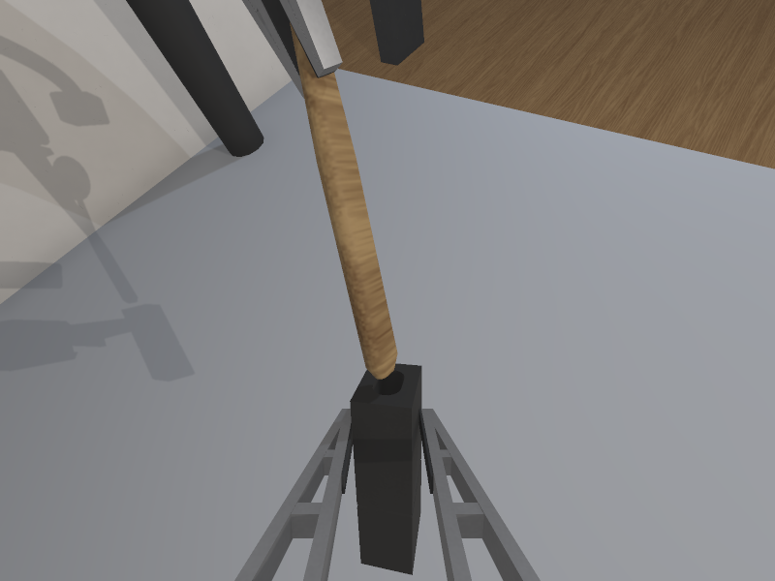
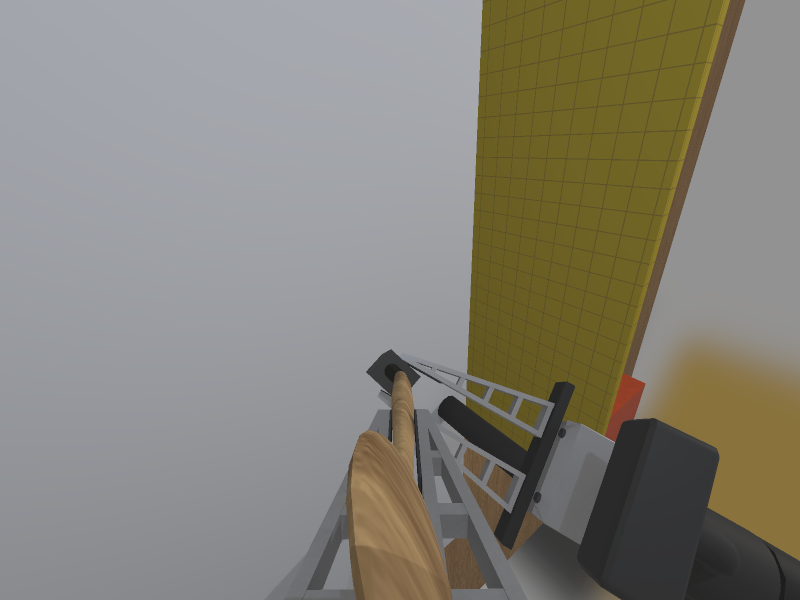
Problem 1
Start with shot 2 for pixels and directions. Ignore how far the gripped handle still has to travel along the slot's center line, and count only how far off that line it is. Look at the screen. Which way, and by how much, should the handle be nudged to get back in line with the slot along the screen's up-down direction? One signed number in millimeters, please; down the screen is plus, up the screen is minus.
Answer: -3 mm
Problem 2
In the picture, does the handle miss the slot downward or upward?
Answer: It misses downward in the picture.
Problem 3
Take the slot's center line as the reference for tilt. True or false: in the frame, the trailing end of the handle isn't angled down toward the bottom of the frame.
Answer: False
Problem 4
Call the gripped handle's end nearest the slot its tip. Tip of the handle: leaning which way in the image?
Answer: Right
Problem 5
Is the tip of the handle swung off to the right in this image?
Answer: Yes.
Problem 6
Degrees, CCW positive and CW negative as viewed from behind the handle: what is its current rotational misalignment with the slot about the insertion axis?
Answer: -21°
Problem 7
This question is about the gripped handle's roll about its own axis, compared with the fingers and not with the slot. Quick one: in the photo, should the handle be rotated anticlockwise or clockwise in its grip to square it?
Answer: It should be rotated clockwise in its grip.
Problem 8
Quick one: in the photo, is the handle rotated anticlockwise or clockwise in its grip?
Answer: It's rotated anticlockwise in its grip.
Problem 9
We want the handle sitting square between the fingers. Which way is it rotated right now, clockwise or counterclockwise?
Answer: Right now it's rotated counterclockwise, by 26°.
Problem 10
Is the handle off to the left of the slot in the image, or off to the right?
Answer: It's off to the right.
